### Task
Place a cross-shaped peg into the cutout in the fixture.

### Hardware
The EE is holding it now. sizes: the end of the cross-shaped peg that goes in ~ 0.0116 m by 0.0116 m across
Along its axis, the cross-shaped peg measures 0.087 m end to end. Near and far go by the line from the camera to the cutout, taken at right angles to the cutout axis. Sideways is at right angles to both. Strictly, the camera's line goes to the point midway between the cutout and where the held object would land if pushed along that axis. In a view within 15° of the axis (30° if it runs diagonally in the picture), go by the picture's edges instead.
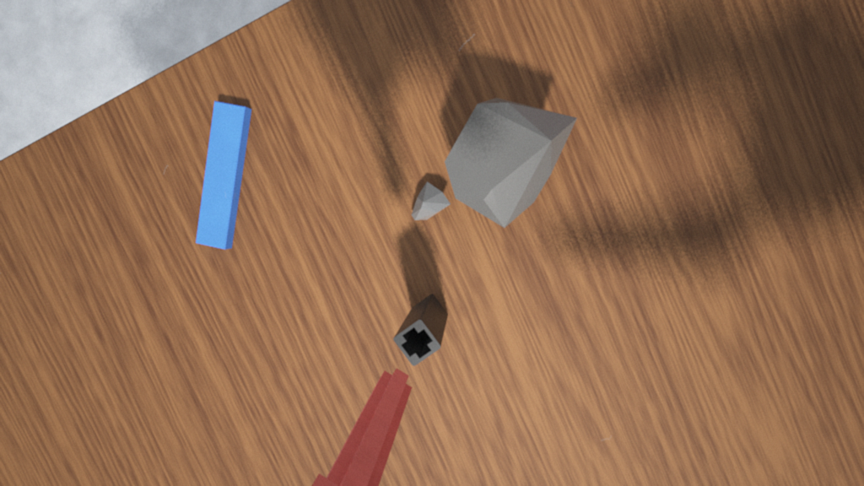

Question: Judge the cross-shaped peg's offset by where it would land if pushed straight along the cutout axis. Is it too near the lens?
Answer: No

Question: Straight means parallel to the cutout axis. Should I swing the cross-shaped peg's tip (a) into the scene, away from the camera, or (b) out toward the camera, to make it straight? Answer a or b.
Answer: a

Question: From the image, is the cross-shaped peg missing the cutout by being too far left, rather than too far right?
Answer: Yes

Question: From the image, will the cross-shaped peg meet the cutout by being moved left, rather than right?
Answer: No

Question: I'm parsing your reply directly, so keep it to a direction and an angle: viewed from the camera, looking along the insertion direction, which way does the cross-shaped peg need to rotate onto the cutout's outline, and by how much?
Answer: clockwise 22°

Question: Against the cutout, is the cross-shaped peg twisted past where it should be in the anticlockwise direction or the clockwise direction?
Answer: anticlockwise

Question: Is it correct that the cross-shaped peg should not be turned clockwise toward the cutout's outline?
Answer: No
